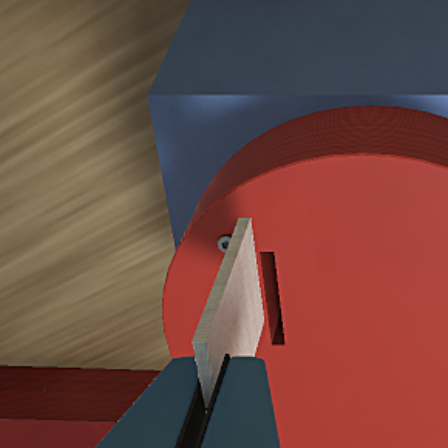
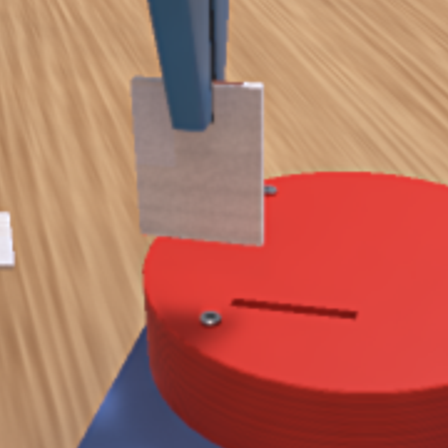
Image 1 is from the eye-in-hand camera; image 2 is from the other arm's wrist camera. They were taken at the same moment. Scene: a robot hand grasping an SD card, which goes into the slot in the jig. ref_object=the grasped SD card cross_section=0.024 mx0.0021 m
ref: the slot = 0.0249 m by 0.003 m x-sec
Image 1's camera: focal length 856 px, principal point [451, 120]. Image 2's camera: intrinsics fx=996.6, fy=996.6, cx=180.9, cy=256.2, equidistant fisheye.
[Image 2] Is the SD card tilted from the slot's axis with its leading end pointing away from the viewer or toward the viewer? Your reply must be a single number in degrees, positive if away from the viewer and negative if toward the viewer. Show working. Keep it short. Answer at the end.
If it were straight, the SD card would be seen about 61° from end-on
It's seen about 61° from end-on
Its back end leans 61 - 61 = 0°
Answer: 0

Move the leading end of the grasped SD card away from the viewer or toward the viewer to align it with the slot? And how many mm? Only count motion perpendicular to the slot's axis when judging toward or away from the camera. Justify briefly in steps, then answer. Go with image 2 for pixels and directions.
Image 2: leading end at [201, 238], slot at [293, 308]
Image 1: leading end at [252, 270], slot at [272, 300]
Let g be the gap along the axis, d the offset away from image 2's camera, and s the offset to the right in image 2
s ≈ -17.6 mm
In image 2 it looks 13.3 mm out along the axis: 0.84 g + 0.54 d + 0.03 s = 13.3
In image 1 it looks -5.1 mm across the axis (right is positive): 0.86 d + 0.51 s = -5.1
Solving: g = 13.6 mm, d = 4.5 mm
Answer: 4.5 mm toward

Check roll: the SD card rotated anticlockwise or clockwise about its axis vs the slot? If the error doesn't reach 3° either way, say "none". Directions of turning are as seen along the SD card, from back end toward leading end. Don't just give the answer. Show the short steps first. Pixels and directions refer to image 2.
Across its leading end, its midline runs from [142, 232] to [262, 244]
Matched to the slot, that would run from [142, 232] to [262, 244]
So it's rolled about 0°
Answer: none

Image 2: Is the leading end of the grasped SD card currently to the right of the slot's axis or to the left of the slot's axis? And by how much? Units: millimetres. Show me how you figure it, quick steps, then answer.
Leading end at [201, 238], slot at [293, 308]
Gap along the axis ≈ 13.5 mm
Pushed straight in, it lands at [204, 297]
Its miss has a component of 89.4 px to the left
Scale that way ≈ 5.08 px/mm
Offset = 89.4 / 5.08 = 17.6 mm
Answer: 17.6 mm left
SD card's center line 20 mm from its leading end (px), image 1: [227, 346]
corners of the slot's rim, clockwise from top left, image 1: [259, 251], [274, 251], [285, 345], [271, 345]
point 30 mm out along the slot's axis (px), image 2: [294, 168]
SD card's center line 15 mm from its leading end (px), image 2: [199, 167]
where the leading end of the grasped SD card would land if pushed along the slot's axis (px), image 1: [266, 228]
